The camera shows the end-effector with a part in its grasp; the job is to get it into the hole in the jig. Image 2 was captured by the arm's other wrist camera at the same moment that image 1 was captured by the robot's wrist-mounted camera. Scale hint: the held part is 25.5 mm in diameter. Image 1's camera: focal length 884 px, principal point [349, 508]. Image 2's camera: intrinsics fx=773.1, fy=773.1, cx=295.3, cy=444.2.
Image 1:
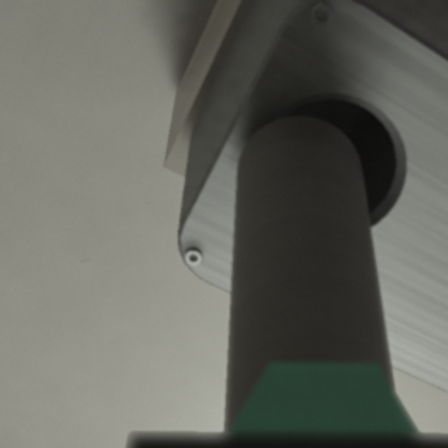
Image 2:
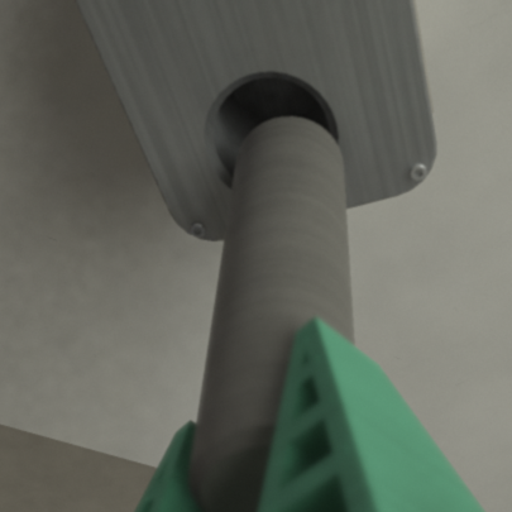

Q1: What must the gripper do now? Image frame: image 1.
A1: Move the part 7 mm to the right and 1 mm away from the viewer. Then guide it straight in.
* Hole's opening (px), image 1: [331, 170]
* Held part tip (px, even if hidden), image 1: [299, 174]
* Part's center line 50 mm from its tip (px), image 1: [306, 318]
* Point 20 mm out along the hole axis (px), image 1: [336, 220]
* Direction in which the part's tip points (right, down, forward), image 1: [-0.06, -0.74, 0.67]
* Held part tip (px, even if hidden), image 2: [289, 166]
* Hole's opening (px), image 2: [271, 141]
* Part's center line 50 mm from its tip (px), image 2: [284, 287]
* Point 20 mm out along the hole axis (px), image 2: [267, 182]
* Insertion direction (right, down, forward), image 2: [0.02, -0.71, 0.70]
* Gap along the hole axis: 2 mm
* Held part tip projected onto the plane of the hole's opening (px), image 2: [290, 162]
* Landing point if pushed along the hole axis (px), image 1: [299, 168]
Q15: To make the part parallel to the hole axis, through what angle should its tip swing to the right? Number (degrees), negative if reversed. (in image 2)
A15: 0
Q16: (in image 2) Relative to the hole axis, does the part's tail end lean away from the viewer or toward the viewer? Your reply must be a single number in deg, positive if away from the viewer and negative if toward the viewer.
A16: 0
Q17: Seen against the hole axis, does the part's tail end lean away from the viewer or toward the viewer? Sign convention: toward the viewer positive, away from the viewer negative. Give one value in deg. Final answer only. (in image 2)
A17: 0
